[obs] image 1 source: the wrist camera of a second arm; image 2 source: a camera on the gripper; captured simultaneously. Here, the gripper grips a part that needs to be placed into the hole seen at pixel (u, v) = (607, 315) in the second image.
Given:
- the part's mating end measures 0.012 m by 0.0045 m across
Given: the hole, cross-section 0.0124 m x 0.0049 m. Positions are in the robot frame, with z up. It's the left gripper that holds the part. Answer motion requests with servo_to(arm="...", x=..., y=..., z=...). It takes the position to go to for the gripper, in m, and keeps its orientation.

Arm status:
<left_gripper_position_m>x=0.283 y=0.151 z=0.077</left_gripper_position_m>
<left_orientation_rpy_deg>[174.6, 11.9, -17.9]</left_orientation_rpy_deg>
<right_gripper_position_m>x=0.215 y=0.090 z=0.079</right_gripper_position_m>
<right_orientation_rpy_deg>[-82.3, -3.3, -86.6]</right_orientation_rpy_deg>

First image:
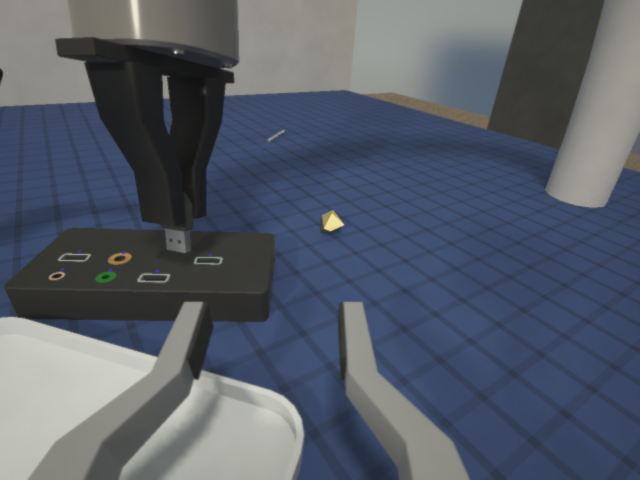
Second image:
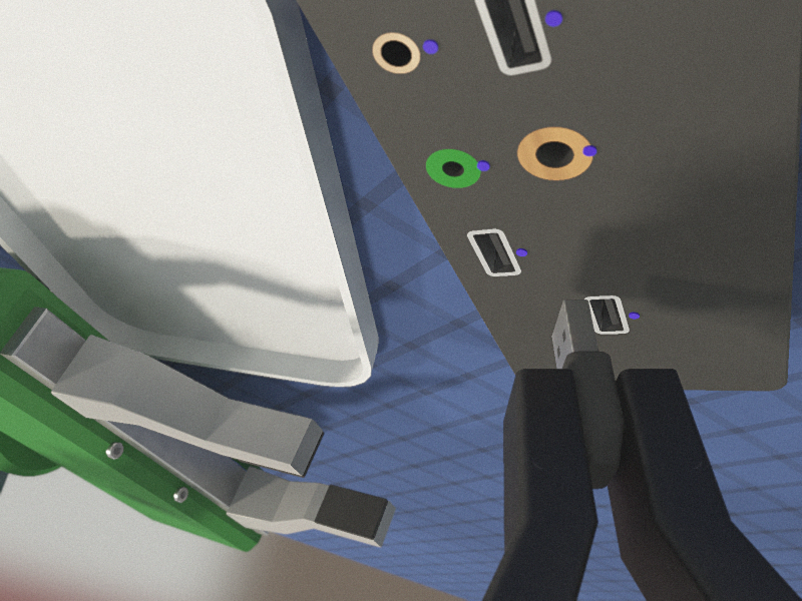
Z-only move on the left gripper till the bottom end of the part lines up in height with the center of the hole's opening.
servo_to(arm="left", x=0.283, y=0.151, z=0.068)

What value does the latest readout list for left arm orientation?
[174.6, 11.9, -17.9]
